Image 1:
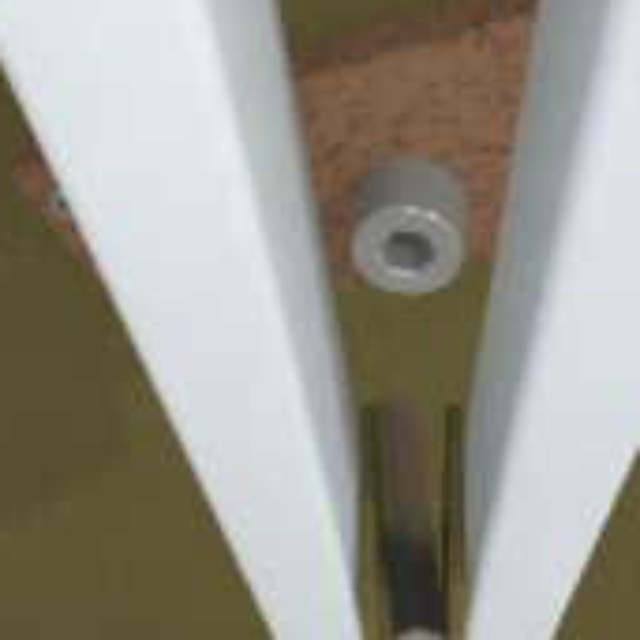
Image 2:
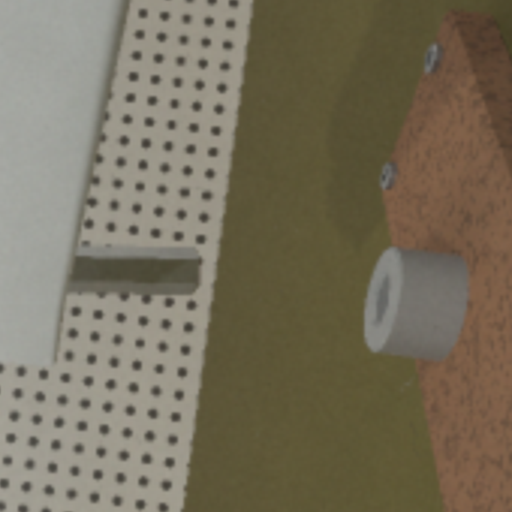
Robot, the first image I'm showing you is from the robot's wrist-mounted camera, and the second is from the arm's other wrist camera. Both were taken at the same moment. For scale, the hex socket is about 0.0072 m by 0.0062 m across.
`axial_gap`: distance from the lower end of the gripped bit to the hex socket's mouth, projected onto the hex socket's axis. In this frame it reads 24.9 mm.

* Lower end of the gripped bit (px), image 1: x=390, y=411
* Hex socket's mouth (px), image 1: x=406, y=254
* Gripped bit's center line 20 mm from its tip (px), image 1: x=408, y=548
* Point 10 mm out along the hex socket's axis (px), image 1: x=401, y=315
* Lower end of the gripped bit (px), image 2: x=195, y=271
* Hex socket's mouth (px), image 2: x=380, y=299
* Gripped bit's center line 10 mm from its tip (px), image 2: x=123, y=270
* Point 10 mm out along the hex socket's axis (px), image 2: x=305, y=288
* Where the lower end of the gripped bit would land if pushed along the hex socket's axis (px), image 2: x=380, y=297
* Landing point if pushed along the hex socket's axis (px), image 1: x=405, y=253
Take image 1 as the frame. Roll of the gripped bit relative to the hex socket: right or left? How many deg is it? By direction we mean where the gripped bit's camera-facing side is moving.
21° right
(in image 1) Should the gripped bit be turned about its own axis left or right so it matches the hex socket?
Left
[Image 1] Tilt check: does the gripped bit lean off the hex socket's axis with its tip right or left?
Left
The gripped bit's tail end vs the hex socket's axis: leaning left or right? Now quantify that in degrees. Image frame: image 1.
9° right
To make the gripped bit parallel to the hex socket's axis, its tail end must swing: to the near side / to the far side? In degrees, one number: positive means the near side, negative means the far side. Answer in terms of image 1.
-4
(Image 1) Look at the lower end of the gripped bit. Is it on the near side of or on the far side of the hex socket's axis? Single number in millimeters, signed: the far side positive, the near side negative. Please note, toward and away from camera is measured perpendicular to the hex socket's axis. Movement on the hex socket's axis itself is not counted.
0
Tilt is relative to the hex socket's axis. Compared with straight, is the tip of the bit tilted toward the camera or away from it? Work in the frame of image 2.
The tip is tilted 8° away from the camera.
